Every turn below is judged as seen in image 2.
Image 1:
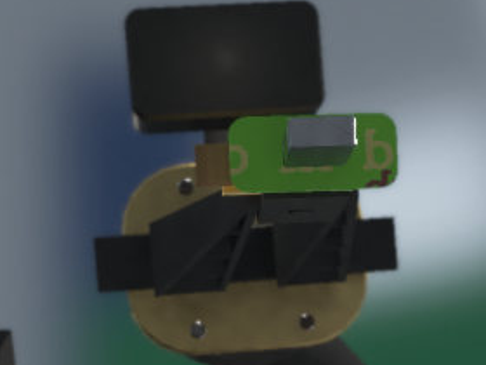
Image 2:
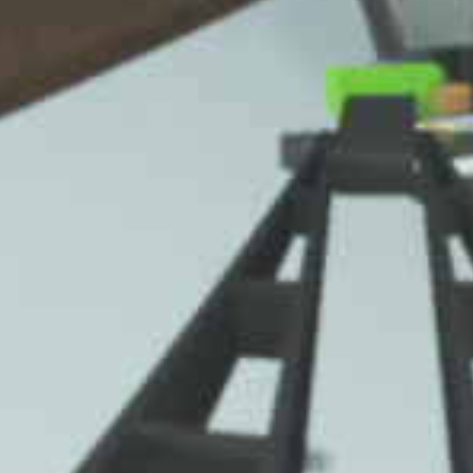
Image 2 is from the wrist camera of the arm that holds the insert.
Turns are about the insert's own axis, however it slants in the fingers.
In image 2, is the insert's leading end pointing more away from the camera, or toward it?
away
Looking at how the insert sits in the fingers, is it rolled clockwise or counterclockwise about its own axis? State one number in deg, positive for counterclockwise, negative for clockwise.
2.4
